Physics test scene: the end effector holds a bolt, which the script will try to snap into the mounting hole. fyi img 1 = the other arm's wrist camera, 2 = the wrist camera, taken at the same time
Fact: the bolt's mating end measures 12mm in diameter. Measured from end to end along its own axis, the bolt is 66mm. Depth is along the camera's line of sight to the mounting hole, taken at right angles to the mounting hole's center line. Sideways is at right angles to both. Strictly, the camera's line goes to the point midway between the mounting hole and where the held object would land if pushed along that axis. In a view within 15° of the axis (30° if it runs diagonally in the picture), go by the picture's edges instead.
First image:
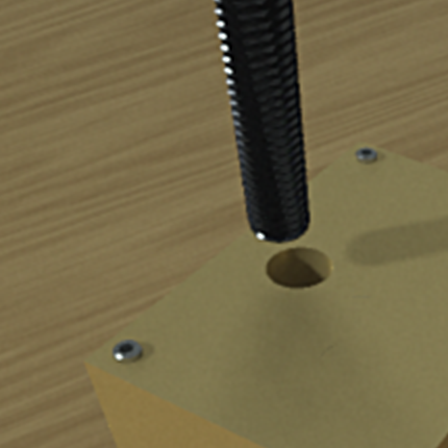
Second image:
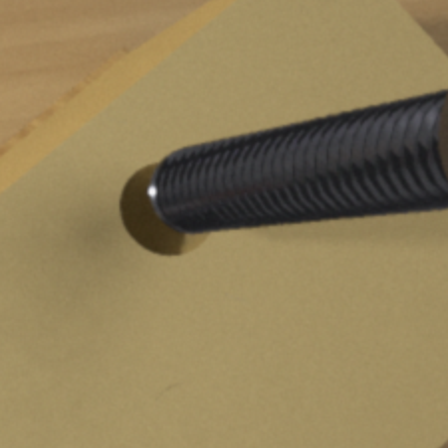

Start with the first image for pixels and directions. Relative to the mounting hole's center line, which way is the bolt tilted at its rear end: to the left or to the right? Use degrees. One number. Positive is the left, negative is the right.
-1
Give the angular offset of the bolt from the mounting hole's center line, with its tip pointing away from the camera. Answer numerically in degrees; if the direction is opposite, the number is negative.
8
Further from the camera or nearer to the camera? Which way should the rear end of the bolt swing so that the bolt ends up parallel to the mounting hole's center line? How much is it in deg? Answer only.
Further, 8°
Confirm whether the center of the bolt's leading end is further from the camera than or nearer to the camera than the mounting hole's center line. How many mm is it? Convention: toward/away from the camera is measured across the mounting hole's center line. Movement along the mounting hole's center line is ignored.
Nearer, 0.3 mm
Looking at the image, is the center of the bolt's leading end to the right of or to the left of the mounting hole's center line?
Left
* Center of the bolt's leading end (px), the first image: [279, 223]
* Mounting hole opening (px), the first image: [299, 267]
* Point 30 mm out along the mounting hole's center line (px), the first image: [282, 129]
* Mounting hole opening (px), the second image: [167, 209]
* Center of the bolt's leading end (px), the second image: [191, 190]
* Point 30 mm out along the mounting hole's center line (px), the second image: [301, 155]
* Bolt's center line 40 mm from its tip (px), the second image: [403, 156]
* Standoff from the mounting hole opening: 11.0 mm
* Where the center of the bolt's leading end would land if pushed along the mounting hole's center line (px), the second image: [148, 207]
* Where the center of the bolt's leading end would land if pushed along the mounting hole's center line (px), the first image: [286, 269]
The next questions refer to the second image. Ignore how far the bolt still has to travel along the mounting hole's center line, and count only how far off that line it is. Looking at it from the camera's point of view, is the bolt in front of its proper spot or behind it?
front
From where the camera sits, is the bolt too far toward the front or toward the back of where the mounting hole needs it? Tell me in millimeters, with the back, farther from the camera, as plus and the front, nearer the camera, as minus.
-2.4 mm
